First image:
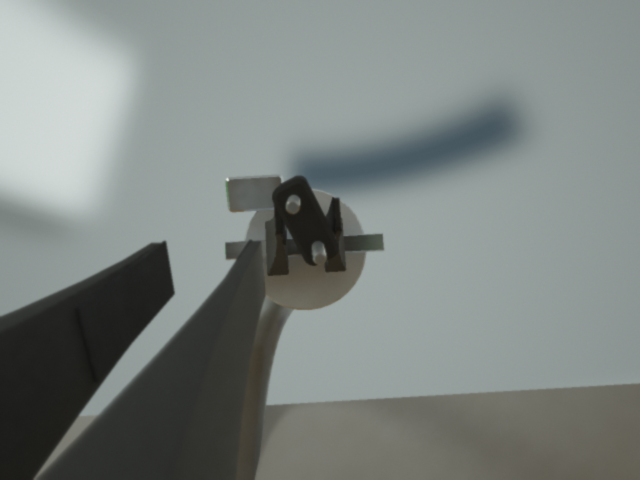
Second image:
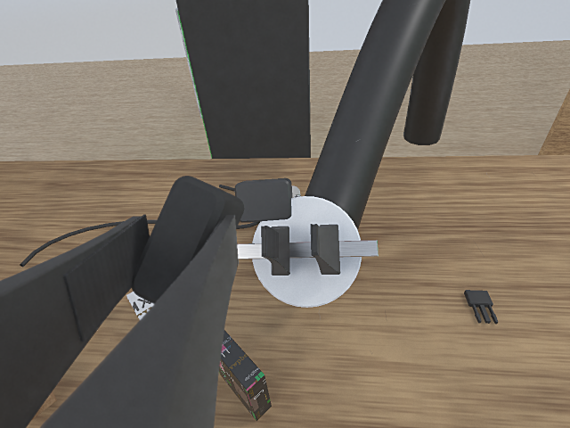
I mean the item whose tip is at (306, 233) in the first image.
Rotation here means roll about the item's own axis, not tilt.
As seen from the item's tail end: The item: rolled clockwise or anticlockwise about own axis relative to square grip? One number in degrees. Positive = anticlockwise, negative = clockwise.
-24
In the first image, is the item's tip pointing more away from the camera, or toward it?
toward
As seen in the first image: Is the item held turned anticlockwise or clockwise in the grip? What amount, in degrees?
anticlockwise, 24°
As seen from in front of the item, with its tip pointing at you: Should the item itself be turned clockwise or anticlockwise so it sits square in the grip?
clockwise
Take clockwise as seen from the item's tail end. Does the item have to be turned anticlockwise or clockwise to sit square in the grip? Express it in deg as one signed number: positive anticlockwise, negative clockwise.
24
